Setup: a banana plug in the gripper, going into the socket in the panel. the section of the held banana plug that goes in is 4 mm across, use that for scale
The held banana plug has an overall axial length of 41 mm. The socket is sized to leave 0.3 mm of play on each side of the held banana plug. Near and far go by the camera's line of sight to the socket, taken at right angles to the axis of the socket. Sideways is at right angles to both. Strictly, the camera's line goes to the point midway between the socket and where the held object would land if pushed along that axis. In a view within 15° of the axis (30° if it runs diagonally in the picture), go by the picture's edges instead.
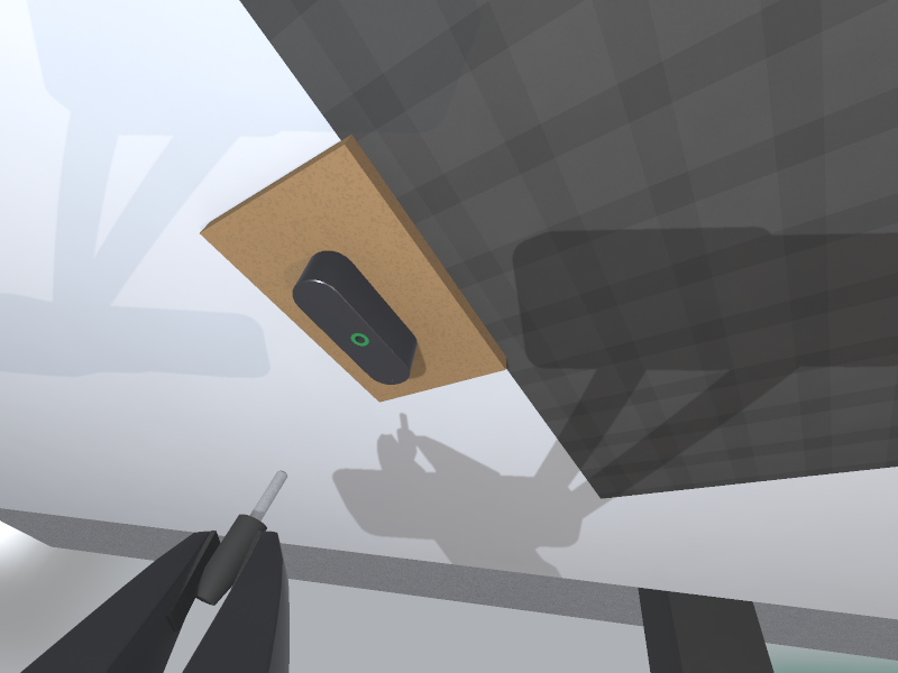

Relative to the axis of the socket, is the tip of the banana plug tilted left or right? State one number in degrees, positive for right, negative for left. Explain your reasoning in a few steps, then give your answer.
Tip at (283, 472)
30 mm back along its center line: (229, 560)
If it were straight, that would be at (244, 565)
The difference has a component of 16.6 px left
At about 3.48 px/mm, that's 16.6 / 3.48 = 4.8 mm
Its back end leans asin(4.8 / 30) = 9° that way, so its tip points right
So: 9
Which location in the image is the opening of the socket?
(360, 339)
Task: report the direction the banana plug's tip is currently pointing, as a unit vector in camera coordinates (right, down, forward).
[0.27, -0.65, 0.71]
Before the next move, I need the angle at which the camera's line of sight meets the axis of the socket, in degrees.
50 degrees
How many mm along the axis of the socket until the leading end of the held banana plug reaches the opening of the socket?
65.7 mm
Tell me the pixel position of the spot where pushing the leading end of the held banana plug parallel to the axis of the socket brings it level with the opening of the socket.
(339, 336)
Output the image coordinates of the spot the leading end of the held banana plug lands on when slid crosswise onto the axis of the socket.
(309, 477)
